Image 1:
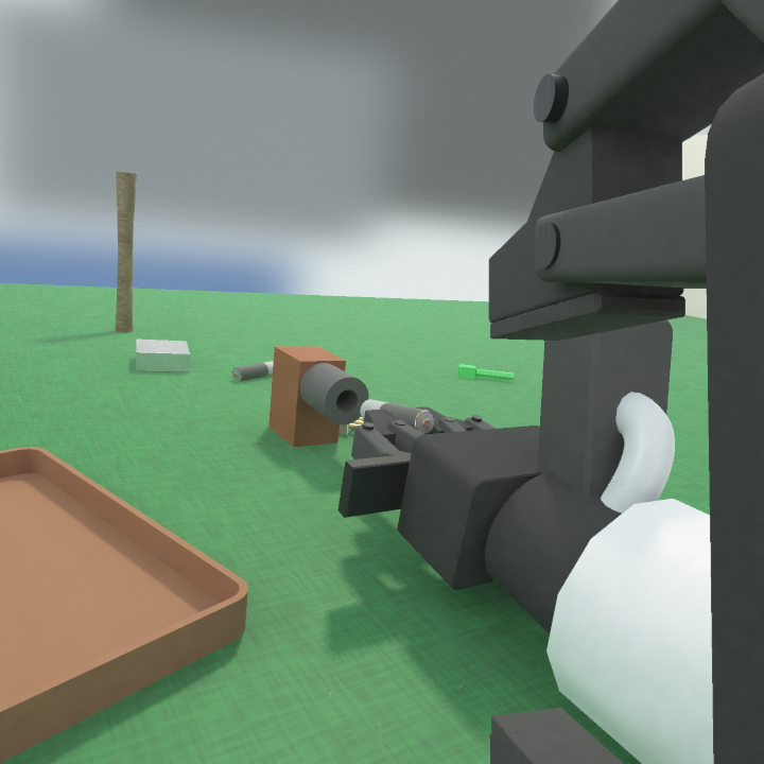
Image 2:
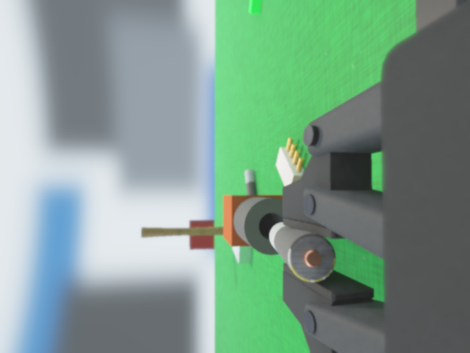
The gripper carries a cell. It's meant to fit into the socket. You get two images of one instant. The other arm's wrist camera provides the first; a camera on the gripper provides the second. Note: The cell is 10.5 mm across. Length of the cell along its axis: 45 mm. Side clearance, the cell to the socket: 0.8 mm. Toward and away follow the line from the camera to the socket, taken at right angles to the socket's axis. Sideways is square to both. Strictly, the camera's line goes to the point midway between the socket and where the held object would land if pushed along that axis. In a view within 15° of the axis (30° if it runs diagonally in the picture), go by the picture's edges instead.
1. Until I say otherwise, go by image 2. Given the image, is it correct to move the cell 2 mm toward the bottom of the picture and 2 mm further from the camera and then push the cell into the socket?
No. That move goes the wrong way. Swing the cell's tail end 10.4° further from the camera, pivoting on its tip. Move the cell 2 mm toward the top of the picture and 2 mm further from the camera. Then slide it straight in.
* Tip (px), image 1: (369, 410)
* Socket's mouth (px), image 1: (347, 401)
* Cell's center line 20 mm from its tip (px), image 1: (392, 415)
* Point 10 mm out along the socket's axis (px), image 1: (356, 406)
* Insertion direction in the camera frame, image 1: [-0.51, -0.26, 0.82]
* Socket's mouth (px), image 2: (272, 226)
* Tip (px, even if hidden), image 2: (283, 236)
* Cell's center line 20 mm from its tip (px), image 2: (293, 243)
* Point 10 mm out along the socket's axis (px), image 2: (278, 229)
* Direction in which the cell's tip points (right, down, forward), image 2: [0.03, 0.09, 1.00]
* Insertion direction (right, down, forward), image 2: [-0.16, 0.05, 0.99]
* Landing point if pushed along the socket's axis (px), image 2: (266, 229)
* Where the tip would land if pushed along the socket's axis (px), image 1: (345, 396)
